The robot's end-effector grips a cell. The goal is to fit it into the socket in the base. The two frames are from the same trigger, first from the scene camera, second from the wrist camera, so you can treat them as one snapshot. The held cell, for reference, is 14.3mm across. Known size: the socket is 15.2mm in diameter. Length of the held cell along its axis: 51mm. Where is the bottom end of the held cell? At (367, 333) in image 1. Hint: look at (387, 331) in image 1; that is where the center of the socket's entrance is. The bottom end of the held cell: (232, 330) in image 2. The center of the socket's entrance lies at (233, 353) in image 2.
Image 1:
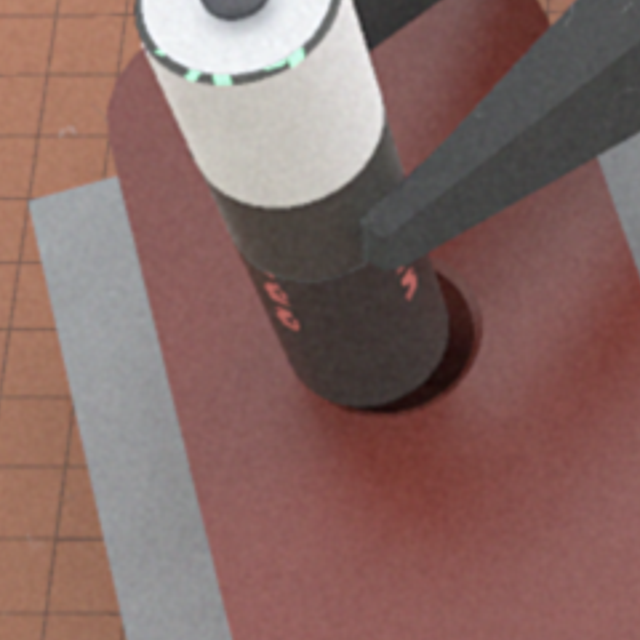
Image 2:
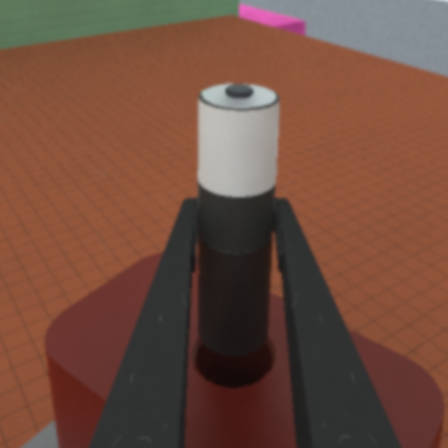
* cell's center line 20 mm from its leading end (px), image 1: (322, 217)

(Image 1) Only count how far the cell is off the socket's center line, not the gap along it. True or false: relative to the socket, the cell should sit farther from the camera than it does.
True
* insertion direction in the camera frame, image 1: [0.05, 0.43, 0.90]

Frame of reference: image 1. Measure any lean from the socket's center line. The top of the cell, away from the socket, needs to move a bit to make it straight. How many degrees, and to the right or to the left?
2° to the right

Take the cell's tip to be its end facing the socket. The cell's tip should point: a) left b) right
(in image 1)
a

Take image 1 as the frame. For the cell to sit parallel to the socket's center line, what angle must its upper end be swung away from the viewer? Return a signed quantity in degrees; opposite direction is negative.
-1
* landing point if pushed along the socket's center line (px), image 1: (372, 351)
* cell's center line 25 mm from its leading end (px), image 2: (235, 220)
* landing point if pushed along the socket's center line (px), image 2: (233, 344)
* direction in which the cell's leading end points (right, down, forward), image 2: [-0.02, 0.96, 0.28]

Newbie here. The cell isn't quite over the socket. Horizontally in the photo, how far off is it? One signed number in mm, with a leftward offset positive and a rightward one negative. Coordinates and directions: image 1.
+2 mm

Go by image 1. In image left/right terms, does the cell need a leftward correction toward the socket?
No
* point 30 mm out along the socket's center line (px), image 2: (231, 221)

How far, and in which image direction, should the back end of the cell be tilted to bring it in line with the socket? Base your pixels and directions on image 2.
2° to the left

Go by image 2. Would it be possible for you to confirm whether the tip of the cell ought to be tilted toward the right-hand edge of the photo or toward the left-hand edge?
It ought to be tilted toward the right-hand edge.
